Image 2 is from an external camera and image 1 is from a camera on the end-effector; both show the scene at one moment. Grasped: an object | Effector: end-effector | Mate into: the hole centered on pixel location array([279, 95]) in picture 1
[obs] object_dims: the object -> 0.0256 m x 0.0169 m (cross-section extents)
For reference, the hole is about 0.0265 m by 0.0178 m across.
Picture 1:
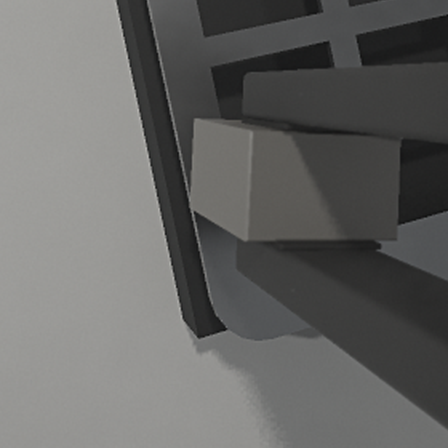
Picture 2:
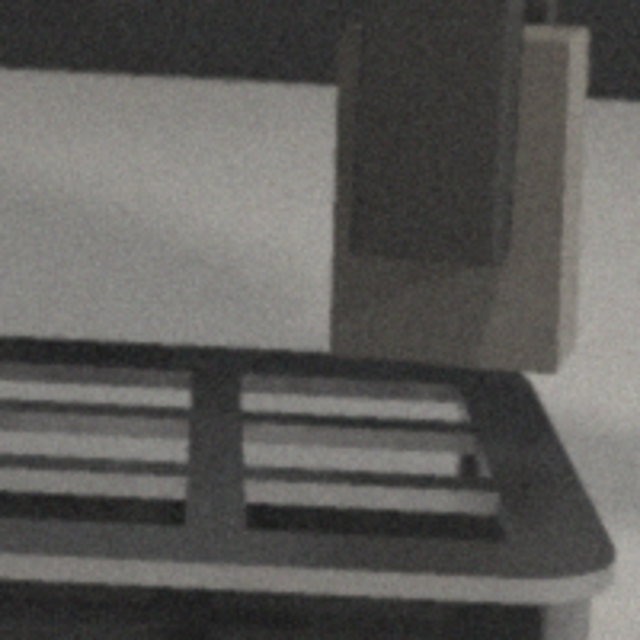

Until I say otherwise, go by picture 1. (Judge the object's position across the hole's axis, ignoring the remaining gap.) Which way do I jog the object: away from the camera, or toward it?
away
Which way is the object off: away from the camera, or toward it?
toward
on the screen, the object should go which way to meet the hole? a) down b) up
b
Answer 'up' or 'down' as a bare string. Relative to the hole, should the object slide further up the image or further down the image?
up
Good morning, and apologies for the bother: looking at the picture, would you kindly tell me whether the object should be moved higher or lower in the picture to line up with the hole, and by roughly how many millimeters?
Higher, by 14.3 mm
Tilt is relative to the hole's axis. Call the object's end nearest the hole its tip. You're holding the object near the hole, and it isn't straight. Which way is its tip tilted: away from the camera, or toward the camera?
toward
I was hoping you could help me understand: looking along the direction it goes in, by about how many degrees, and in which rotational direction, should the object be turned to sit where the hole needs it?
15° counterclockwise
